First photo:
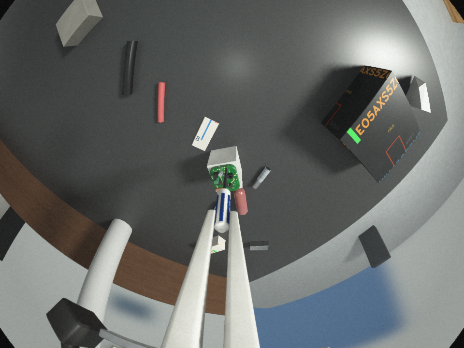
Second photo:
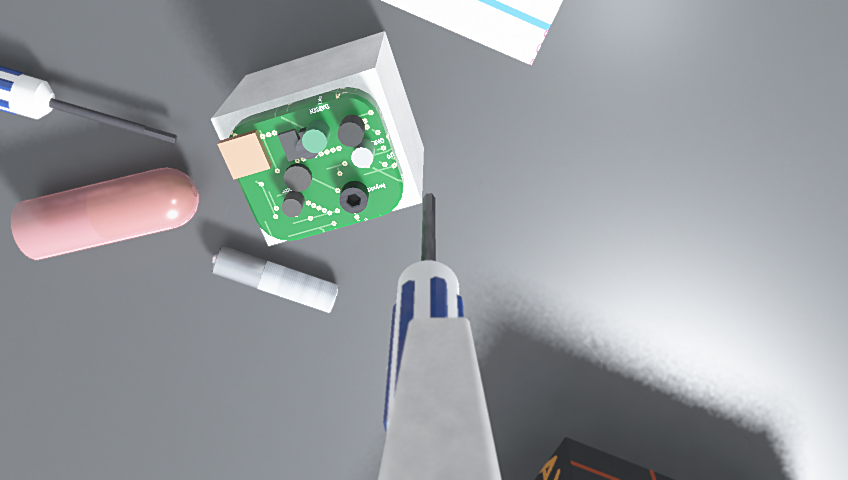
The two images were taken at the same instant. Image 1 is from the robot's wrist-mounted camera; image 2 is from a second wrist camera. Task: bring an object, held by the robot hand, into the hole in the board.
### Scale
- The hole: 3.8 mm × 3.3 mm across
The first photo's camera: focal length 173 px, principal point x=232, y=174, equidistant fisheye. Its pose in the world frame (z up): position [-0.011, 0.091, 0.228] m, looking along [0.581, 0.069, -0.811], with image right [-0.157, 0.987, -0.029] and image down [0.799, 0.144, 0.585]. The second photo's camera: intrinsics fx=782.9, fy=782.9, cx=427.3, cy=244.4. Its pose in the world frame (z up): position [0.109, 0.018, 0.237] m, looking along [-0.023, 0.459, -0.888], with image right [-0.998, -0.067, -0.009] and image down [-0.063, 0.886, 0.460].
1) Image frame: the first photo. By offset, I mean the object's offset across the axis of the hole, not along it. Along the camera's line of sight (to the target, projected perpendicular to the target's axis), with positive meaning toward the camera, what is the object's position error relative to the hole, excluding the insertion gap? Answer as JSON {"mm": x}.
{"mm": 20.5}
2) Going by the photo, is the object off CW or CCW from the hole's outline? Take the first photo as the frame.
It's off 15.1° CW.
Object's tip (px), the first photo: x=226, y=168
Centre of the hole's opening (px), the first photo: x=230, y=176
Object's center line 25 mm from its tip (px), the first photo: x=225, y=181
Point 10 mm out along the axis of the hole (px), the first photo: x=229, y=181
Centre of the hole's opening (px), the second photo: x=353, y=200
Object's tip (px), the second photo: x=429, y=197
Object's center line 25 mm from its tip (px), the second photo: x=428, y=244
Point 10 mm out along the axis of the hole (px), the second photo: x=349, y=216
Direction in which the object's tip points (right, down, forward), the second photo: [0.01, -0.47, 0.88]
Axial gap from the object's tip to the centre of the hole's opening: 11.9 mm
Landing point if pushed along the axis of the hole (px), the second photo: x=429, y=179
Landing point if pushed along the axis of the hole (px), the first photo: x=226, y=163
